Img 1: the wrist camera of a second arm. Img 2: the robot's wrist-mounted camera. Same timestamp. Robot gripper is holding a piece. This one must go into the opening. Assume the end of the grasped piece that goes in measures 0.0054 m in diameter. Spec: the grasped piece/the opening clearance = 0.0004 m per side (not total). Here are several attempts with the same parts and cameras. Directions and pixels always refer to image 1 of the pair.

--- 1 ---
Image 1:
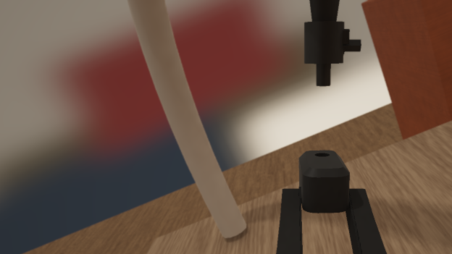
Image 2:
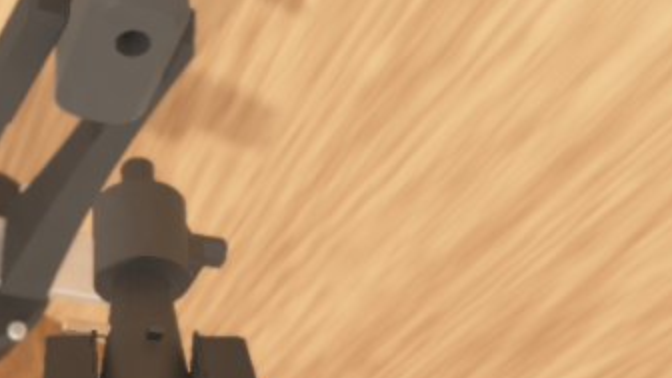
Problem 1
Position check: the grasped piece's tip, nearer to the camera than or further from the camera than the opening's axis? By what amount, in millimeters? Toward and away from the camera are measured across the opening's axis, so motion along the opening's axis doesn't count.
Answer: 0.0 mm
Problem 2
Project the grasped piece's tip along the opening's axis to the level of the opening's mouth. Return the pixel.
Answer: (322, 154)
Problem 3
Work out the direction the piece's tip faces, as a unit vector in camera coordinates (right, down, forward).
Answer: [0.01, 0.94, 0.35]

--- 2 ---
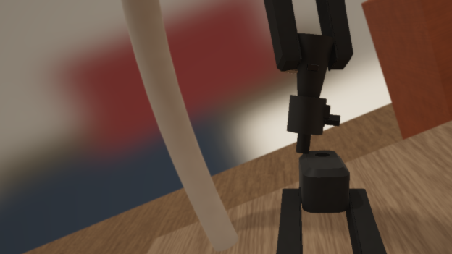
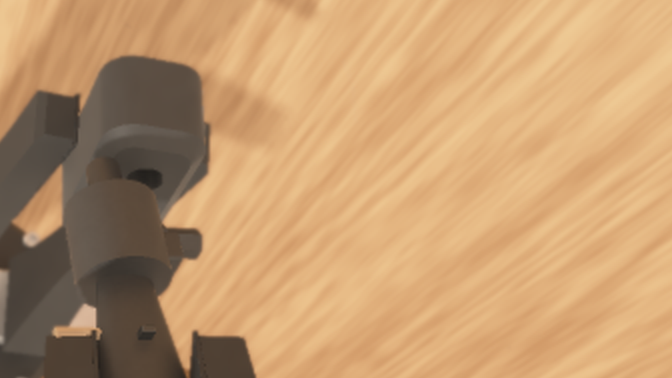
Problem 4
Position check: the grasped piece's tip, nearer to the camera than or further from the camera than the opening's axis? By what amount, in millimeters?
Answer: 1.5 mm further
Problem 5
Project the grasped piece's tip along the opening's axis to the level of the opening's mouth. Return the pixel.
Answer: (302, 153)
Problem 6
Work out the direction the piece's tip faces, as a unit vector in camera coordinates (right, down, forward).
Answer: [-0.10, 0.96, 0.26]

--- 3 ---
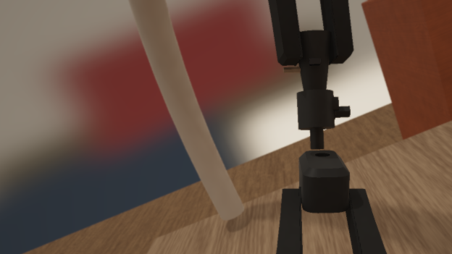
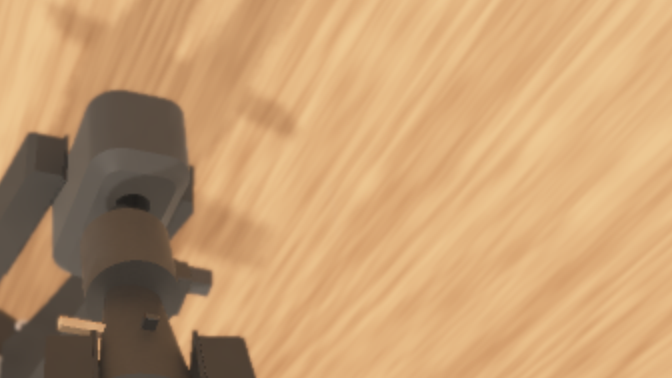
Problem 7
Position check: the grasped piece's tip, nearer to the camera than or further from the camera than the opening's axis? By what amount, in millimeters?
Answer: 0.8 mm nearer
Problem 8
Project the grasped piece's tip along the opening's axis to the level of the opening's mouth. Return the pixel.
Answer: (317, 155)
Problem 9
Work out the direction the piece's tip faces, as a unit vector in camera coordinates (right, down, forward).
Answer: [0.05, 0.99, 0.10]
